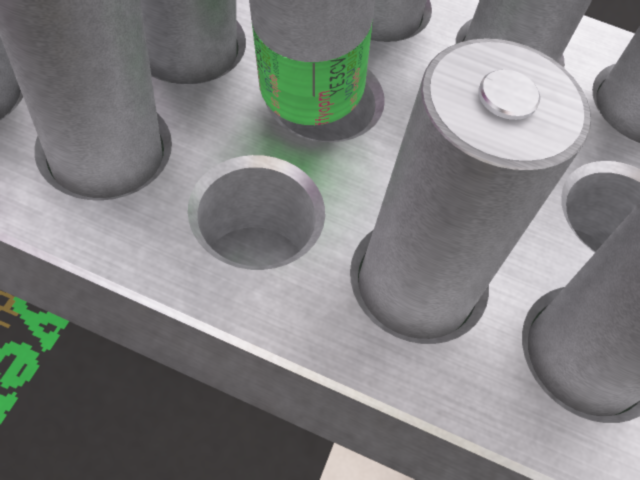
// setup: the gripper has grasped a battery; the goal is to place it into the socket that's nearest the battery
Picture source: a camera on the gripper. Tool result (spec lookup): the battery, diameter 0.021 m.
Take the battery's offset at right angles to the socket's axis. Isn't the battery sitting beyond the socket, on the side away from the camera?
No
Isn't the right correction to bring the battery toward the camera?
No
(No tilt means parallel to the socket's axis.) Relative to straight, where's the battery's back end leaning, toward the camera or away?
It's leaning toward the camera.
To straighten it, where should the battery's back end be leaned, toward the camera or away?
It should be leaned away from the camera.
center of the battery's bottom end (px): [312, 80]
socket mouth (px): [324, 94]
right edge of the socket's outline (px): [376, 102]
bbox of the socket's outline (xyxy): [272, 56, 376, 135]
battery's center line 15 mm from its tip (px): [311, 29]
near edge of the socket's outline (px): [319, 134]
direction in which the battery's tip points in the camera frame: [-0.01, 0.39, 0.92]
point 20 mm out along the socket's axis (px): [336, 18]
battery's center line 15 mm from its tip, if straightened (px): [319, 21]
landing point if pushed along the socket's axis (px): [309, 101]
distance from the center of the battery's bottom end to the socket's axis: 3.9 mm
